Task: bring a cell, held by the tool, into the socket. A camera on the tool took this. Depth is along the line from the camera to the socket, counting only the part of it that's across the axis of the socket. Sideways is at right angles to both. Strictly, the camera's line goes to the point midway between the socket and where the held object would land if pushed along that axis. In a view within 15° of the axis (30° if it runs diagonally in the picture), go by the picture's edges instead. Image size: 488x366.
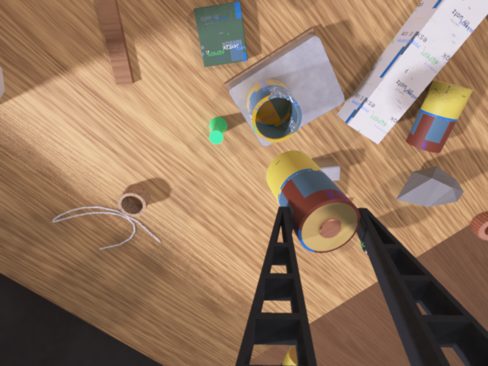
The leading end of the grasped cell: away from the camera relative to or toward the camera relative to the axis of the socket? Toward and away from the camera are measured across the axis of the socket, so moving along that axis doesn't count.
away
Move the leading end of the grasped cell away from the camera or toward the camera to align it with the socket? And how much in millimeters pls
toward, 15.5 mm
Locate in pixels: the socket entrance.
(276, 119)
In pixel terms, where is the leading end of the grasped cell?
(290, 173)
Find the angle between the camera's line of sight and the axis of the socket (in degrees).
23 degrees
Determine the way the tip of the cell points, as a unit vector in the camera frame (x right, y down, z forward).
[-0.20, -0.47, 0.86]
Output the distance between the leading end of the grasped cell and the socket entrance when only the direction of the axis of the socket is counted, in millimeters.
55.2 mm
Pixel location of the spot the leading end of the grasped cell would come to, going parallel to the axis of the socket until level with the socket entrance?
(276, 139)
